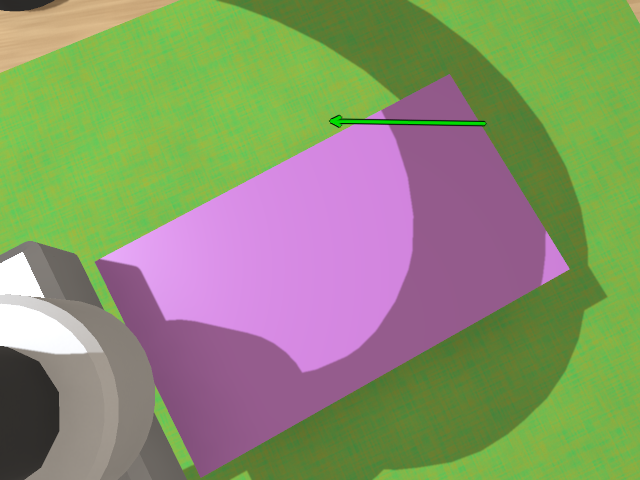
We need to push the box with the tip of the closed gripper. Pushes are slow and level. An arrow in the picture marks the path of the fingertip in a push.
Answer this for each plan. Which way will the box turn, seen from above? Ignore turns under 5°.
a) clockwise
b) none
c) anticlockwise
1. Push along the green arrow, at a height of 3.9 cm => c
